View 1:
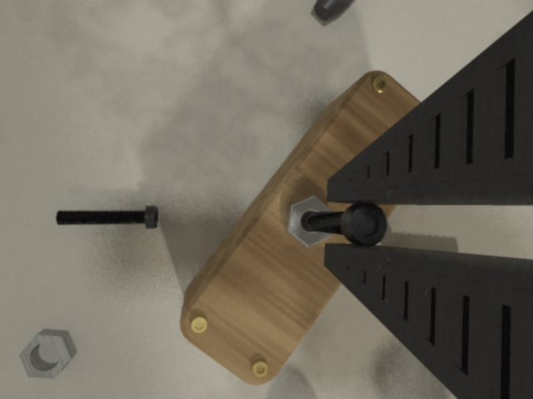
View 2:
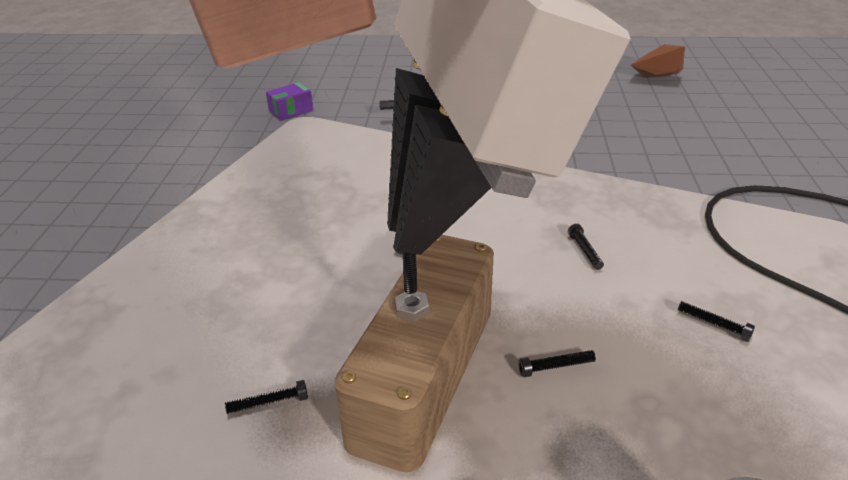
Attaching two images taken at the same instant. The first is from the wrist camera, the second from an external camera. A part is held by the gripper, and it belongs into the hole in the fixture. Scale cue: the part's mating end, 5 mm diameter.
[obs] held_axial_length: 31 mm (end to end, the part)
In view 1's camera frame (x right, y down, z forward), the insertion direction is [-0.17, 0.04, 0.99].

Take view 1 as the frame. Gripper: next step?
It's lined up and straight, so guide it straight in.
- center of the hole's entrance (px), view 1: (311, 221)
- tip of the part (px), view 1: (316, 221)
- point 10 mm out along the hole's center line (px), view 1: (323, 221)
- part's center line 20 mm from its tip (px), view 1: (346, 223)
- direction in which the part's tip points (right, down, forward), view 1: [-0.17, 0.04, 0.98]
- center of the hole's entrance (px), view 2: (411, 300)
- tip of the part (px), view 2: (410, 290)
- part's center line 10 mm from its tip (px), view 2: (409, 268)
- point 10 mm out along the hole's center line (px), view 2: (410, 279)
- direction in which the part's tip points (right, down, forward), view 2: [0.02, 0.80, 0.60]
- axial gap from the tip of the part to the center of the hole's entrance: 5 mm
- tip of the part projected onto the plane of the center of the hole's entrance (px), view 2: (411, 300)
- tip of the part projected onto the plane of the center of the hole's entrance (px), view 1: (311, 221)
